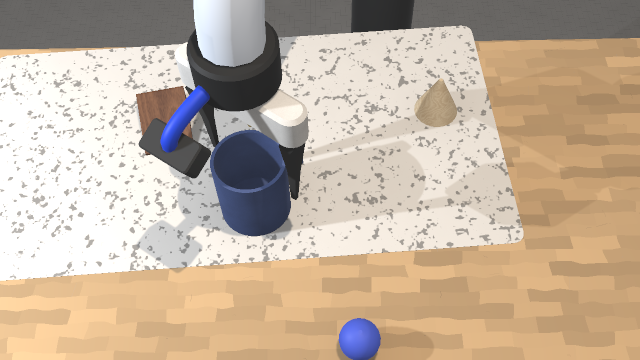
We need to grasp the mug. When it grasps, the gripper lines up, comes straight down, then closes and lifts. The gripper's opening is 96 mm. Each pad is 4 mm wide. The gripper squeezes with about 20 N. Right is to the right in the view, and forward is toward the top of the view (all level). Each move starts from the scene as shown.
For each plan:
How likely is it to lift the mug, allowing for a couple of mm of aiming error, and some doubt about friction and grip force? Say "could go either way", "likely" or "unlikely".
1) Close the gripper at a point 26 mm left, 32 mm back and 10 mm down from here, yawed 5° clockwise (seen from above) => unlikely
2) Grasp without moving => likely
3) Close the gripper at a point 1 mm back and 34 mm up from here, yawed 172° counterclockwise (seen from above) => unlikely
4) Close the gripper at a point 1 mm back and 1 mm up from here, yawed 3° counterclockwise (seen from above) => likely
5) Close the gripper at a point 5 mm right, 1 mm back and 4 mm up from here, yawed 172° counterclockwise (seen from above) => likely
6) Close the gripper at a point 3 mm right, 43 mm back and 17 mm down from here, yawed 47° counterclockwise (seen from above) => unlikely
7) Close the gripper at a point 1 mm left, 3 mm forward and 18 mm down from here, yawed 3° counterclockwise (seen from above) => likely
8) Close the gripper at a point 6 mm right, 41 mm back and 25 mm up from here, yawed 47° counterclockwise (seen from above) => unlikely
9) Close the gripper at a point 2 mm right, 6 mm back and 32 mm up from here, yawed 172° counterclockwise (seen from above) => unlikely
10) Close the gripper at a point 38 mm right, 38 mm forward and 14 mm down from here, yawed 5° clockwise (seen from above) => likely
